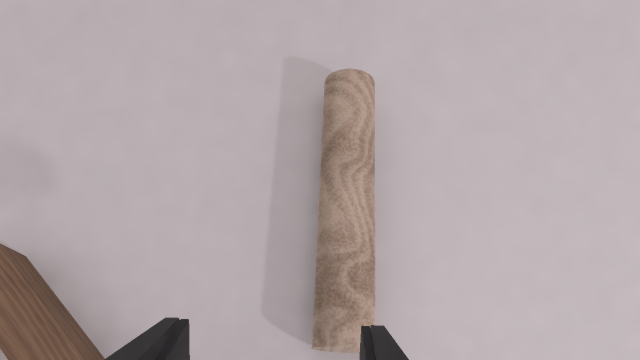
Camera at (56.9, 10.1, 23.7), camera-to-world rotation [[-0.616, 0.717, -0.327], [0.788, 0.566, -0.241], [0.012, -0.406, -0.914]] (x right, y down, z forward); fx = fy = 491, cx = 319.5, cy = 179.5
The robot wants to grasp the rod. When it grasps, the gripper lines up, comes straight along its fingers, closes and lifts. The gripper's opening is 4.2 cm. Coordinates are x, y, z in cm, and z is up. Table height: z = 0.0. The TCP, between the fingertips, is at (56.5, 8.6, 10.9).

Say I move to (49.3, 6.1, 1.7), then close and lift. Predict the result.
It's held firmly, and lifts cleanly.

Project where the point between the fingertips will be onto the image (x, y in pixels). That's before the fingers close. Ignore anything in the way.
(345, 206)

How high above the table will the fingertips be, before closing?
1.7 cm

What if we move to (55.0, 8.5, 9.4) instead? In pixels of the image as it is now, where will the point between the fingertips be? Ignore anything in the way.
(311, 304)

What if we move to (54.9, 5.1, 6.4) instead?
(237, 257)
